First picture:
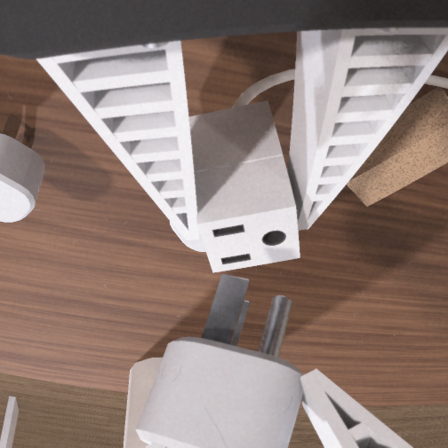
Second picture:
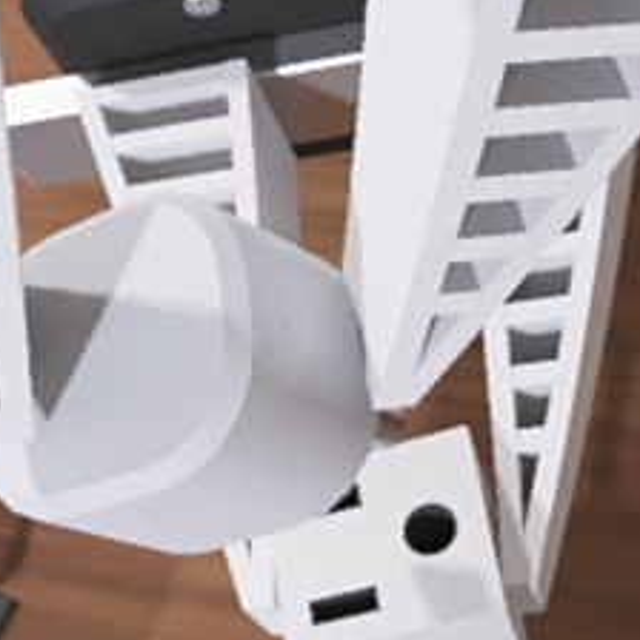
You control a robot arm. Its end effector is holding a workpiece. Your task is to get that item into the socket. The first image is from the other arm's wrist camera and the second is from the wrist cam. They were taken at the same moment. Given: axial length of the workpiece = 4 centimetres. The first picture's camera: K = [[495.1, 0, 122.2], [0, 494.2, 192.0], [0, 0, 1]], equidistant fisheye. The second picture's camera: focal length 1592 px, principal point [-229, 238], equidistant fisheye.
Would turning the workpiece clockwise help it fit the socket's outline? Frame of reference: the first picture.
No.

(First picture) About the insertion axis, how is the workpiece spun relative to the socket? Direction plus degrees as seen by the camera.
CW 7°

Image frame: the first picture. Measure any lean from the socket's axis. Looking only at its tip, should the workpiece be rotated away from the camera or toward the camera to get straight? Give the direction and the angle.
Away from the camera, 6°

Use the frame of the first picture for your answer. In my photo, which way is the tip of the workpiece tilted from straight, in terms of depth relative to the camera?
Toward the camera

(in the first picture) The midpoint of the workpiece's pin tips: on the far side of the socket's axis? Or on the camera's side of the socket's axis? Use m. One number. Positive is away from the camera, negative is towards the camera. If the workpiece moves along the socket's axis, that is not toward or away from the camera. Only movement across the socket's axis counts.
-0.0044

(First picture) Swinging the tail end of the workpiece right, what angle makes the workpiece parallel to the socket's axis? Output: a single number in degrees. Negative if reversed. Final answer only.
21

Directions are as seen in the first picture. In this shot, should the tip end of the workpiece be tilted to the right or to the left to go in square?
It should be tilted to the left.

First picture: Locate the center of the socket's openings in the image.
[251, 242]

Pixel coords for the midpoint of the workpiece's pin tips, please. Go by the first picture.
[258, 293]

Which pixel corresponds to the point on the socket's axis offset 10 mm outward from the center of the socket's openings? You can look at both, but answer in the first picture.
[256, 274]

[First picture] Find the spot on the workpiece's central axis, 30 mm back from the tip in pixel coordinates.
[219, 418]

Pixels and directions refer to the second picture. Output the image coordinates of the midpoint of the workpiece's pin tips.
[339, 443]

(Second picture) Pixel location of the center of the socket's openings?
[379, 542]

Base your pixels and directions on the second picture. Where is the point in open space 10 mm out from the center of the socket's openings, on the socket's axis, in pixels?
[362, 510]

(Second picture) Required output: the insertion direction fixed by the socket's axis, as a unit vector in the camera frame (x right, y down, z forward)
[0.50, 0.50, 0.70]

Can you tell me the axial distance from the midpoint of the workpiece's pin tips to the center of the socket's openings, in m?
0.0182 m

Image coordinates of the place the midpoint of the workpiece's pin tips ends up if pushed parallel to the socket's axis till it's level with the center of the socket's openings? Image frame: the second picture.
[373, 506]

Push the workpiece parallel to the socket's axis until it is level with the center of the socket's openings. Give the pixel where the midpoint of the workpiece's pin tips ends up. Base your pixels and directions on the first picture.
[249, 231]
